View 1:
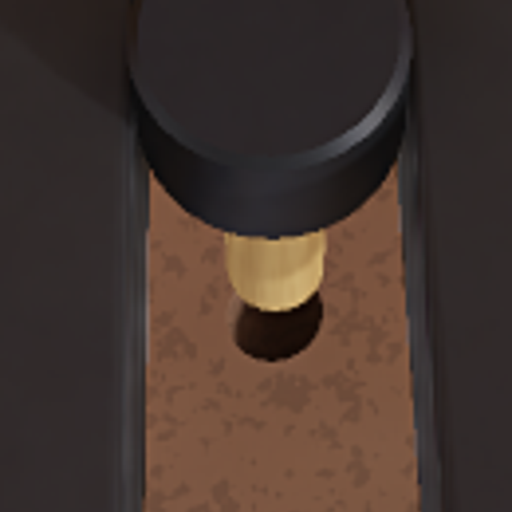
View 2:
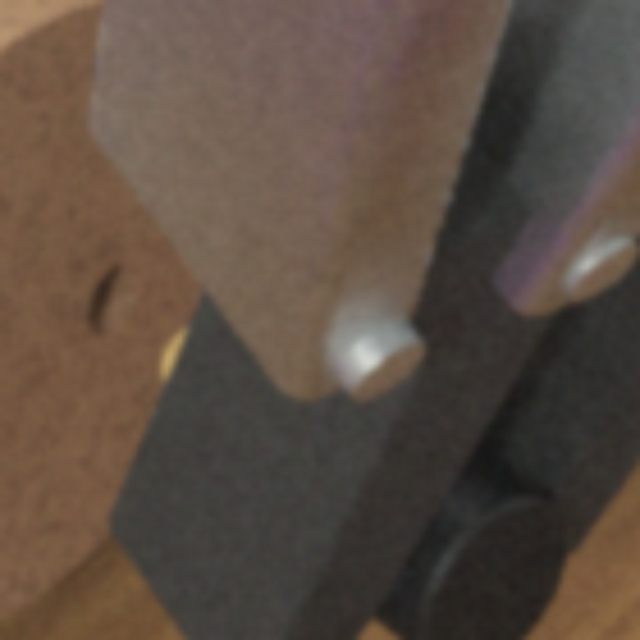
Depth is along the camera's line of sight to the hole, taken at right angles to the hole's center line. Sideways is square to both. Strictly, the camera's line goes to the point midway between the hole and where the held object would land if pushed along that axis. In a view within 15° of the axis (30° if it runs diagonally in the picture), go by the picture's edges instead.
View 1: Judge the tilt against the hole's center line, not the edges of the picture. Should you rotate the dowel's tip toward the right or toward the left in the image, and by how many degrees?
Toward the right, 12°

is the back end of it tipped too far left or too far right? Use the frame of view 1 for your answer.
right

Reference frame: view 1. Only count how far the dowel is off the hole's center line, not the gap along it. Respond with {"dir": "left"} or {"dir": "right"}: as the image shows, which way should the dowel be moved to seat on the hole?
{"dir": "left"}

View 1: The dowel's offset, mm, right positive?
2.0 mm

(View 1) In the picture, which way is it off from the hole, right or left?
right
